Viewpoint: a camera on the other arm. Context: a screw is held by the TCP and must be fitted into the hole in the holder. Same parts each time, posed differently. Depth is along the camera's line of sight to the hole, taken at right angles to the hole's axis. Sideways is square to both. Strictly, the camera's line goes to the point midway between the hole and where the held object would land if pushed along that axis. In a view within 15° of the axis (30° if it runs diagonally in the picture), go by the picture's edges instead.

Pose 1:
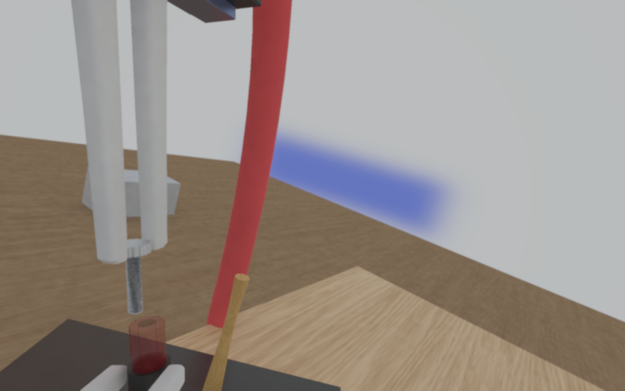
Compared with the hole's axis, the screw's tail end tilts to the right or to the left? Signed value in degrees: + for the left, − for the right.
-0.8
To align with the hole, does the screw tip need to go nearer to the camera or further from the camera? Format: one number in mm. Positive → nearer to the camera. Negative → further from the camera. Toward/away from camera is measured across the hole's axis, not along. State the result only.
-1.8
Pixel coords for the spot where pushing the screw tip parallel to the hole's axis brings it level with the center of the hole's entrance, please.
(136, 327)
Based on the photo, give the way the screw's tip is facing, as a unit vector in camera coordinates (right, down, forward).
[-0.02, 0.99, 0.13]

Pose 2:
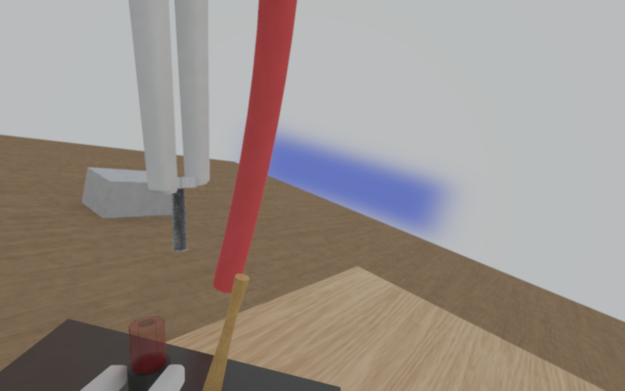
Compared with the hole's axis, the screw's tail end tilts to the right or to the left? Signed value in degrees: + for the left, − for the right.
-1.0
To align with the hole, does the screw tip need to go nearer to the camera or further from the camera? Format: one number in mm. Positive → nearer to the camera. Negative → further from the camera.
-10.5
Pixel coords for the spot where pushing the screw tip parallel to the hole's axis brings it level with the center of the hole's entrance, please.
(183, 329)
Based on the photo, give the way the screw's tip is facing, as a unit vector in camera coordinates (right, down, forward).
[0.01, 1.00, 0.05]

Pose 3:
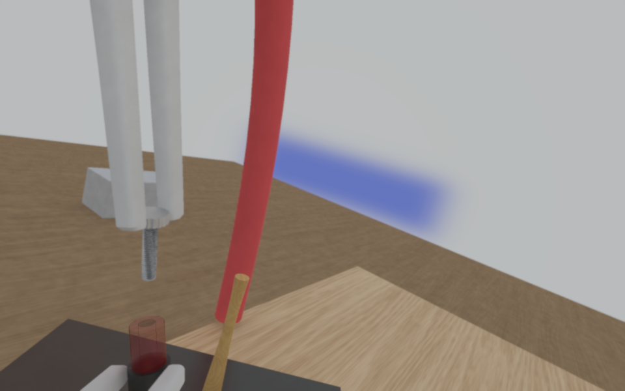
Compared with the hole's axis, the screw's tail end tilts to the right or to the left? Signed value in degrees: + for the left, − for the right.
-4.2
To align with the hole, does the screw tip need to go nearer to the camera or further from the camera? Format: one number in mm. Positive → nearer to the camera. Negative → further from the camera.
-1.4
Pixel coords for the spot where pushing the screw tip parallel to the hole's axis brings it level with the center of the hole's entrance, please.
(151, 323)
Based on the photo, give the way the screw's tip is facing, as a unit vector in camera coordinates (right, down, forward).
[-0.16, 0.95, 0.28]

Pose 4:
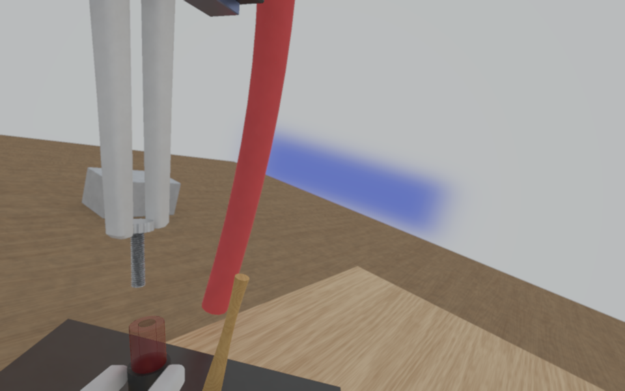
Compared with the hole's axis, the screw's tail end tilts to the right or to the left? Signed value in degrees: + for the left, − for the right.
-2.0
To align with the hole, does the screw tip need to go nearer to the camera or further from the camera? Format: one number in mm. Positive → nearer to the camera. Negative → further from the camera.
9.8
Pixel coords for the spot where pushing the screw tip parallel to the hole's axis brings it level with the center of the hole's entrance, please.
(140, 313)
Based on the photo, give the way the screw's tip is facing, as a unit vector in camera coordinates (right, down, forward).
[-0.03, 1.00, 0.09]

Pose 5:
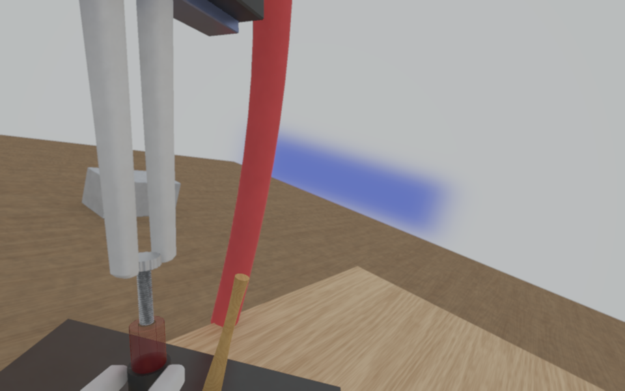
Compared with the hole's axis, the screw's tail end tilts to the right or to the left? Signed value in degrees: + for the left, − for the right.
0.0
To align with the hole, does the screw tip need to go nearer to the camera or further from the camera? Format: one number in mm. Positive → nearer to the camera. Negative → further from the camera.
0.0
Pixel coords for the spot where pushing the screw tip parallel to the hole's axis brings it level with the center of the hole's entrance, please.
(146, 323)
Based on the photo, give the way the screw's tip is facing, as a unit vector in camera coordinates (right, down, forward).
[-0.01, 0.99, 0.14]

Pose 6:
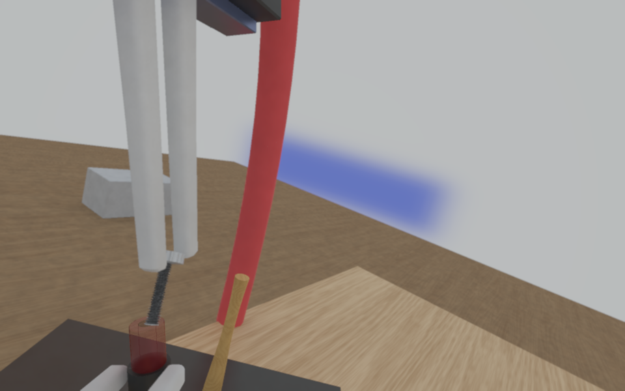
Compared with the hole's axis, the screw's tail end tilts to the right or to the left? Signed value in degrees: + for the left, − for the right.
-16.4
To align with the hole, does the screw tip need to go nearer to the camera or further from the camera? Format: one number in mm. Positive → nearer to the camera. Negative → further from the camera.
-9.4
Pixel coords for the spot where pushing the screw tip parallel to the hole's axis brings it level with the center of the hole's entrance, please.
(152, 334)
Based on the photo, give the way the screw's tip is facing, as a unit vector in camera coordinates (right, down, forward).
[-0.10, 0.94, -0.32]

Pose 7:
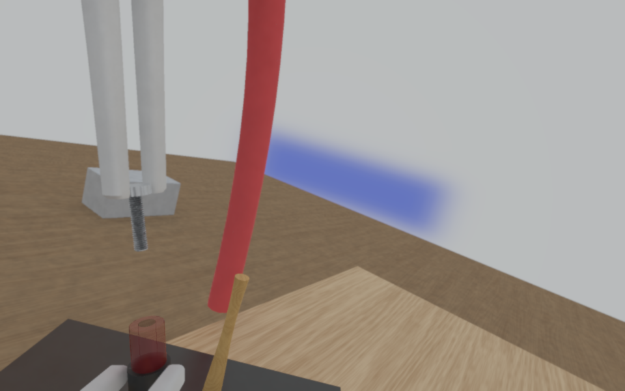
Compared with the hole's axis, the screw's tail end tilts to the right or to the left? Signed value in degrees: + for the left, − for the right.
2.8
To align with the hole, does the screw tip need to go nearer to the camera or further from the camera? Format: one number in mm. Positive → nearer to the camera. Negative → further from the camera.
11.6
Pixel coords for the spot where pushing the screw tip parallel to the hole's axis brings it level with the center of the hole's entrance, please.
(144, 310)
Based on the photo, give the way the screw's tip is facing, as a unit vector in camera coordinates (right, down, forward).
[0.03, 0.99, 0.17]

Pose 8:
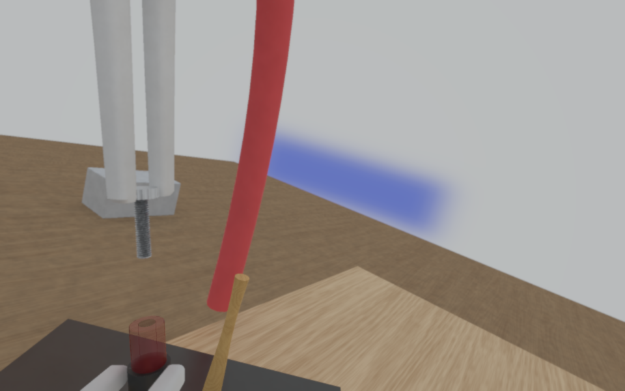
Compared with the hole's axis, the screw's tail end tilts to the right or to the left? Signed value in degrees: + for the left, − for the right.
0.0
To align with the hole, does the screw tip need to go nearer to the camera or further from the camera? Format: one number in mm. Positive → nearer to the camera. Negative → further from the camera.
1.3
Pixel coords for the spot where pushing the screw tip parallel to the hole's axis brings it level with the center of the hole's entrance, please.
(148, 321)
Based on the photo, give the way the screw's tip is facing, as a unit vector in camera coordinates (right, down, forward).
[-0.01, 0.99, 0.14]
